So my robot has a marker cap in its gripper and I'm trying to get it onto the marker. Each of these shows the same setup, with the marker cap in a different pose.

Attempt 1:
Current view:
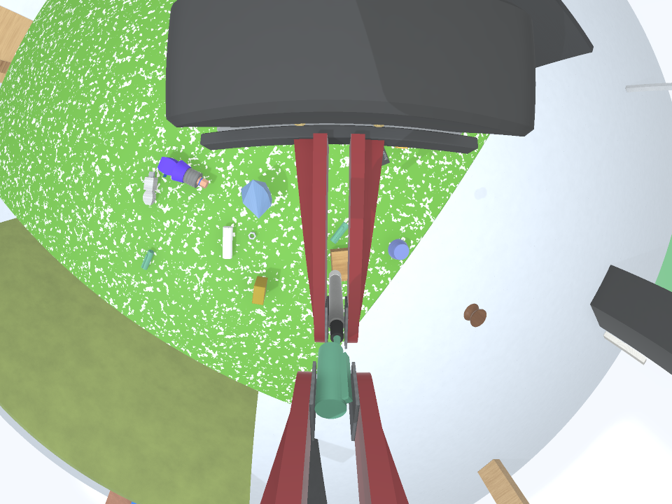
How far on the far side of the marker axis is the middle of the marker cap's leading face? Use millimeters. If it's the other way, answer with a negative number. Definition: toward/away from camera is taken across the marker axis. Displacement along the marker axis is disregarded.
-0.5
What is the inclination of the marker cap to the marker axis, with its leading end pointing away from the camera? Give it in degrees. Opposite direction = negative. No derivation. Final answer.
0

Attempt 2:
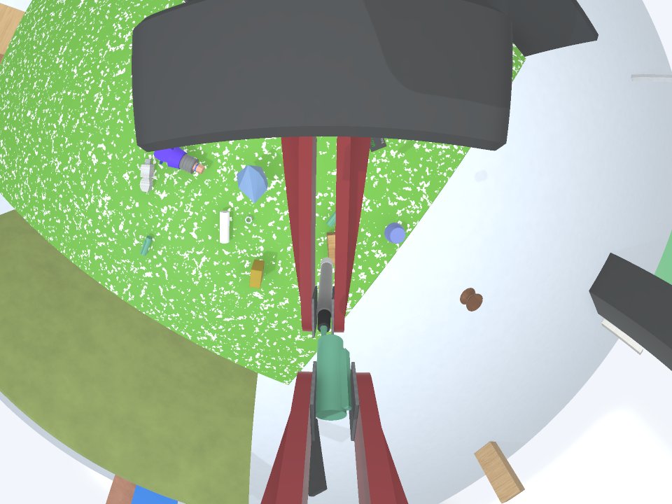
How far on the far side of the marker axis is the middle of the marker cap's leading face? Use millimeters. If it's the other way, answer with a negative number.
-5.7
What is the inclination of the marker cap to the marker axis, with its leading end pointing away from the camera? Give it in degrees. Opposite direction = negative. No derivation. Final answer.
-13

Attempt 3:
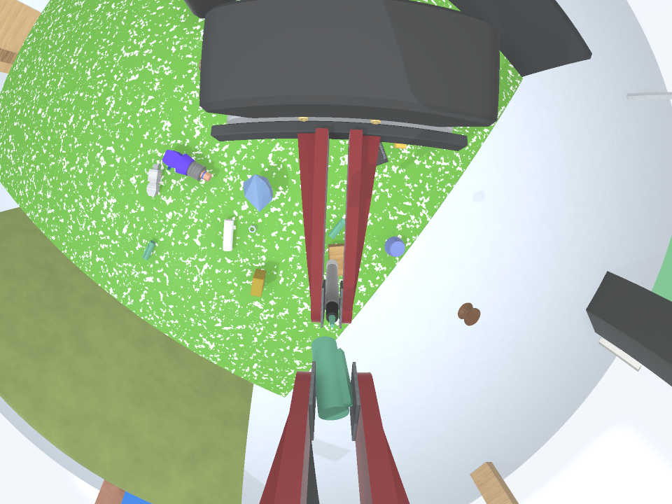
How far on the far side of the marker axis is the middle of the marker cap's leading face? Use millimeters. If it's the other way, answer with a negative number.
-0.5
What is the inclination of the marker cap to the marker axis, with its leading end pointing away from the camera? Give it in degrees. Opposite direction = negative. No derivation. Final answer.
-12
